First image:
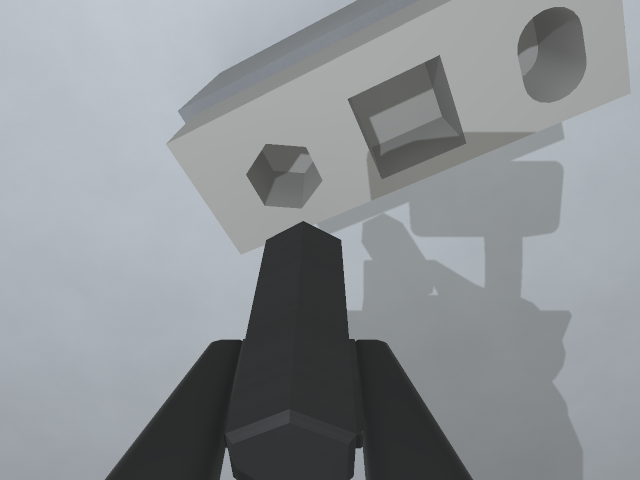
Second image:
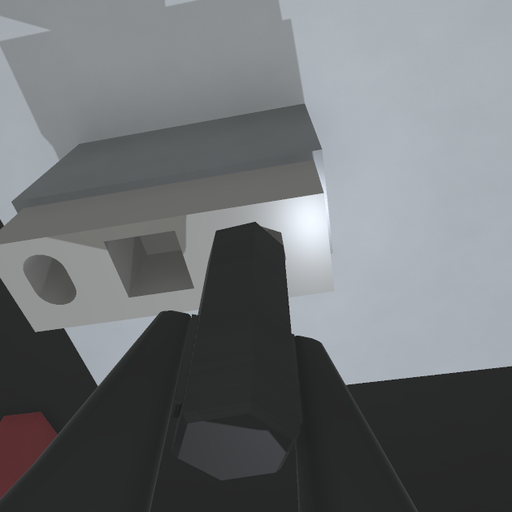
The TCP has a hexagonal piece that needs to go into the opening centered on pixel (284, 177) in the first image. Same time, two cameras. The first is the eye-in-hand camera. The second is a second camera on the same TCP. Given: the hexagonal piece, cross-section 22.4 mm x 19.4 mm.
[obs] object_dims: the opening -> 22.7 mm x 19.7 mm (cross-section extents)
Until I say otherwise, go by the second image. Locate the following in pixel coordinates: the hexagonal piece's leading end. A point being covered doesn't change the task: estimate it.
(245, 252)

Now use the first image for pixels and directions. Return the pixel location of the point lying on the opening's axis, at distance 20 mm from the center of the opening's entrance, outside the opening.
(278, 208)

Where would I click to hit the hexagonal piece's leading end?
(304, 255)

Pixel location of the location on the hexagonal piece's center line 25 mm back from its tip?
(300, 319)

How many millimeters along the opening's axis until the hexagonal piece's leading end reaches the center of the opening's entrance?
22.2 mm

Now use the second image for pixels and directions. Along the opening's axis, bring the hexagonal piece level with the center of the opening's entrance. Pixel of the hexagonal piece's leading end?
(247, 214)

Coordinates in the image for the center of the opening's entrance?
(256, 250)

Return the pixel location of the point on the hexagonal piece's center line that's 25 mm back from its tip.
(241, 312)

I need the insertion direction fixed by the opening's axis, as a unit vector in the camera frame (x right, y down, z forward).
[0.00, -0.52, 0.86]

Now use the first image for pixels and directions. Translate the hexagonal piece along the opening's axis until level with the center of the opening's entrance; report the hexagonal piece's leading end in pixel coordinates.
(306, 216)

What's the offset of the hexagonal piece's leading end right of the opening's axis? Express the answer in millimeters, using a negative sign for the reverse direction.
8.0

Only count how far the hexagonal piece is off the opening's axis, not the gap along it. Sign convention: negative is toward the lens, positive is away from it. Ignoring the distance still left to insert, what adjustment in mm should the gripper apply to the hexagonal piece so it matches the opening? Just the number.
-12.1

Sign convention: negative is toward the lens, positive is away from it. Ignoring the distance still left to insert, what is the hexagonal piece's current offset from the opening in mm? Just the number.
12.1
